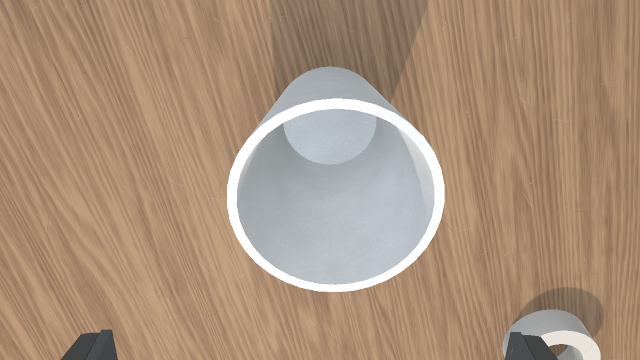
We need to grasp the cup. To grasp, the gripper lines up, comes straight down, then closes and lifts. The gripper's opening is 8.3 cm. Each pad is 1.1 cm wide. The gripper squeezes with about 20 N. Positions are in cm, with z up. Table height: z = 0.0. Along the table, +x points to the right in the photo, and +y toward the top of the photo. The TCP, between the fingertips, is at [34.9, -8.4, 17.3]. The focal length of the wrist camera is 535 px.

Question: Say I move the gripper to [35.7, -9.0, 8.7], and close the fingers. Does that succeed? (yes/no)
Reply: yes

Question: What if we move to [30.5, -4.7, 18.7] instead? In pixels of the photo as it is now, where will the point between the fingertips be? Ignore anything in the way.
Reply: [30, 236]
